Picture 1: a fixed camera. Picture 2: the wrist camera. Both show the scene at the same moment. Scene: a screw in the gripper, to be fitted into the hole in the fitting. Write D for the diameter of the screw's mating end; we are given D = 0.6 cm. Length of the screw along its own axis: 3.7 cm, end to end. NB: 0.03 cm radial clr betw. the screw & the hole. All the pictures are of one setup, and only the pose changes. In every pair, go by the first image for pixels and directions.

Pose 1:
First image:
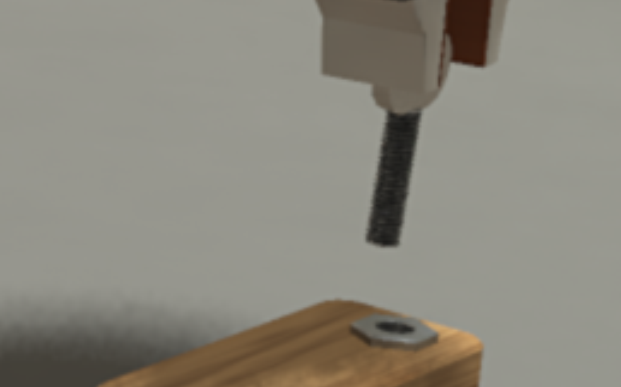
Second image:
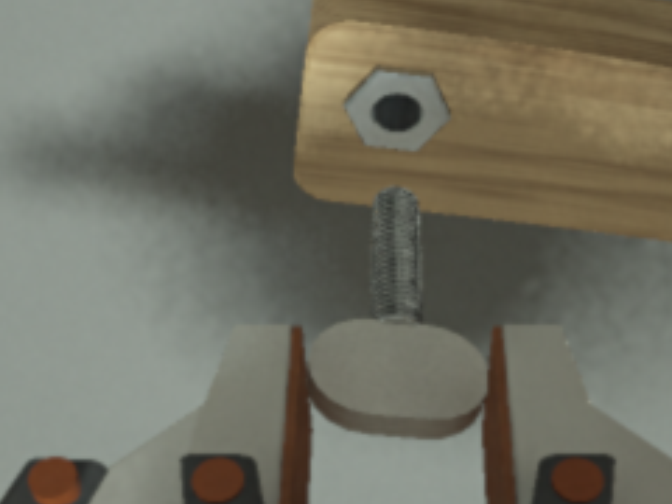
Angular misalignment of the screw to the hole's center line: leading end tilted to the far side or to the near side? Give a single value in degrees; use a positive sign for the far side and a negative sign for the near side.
2
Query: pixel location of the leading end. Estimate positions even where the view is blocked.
[382, 242]
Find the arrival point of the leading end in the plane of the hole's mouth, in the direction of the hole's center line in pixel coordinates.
[374, 321]
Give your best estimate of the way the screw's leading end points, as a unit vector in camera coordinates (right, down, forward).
[-0.15, 0.97, 0.20]

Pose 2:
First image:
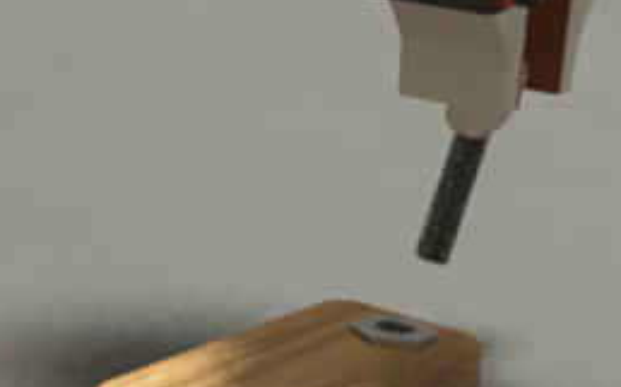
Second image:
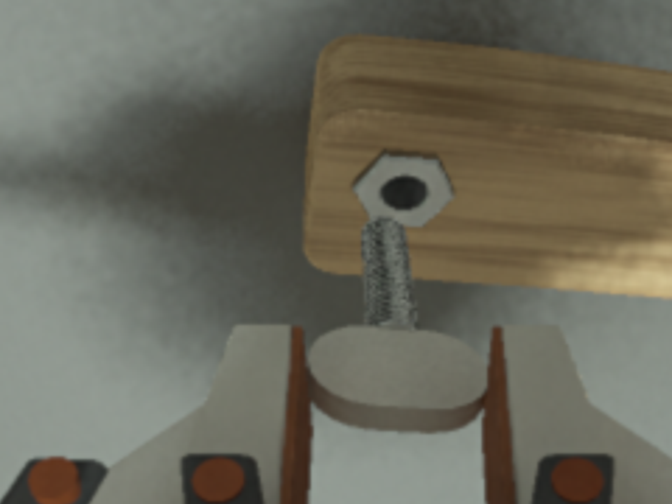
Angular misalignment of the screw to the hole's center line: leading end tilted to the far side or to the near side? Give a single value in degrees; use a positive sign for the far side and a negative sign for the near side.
5
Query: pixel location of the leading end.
[431, 257]
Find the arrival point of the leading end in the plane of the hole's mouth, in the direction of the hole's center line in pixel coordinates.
[423, 326]
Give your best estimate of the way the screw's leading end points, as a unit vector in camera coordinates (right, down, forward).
[-0.28, 0.92, 0.27]
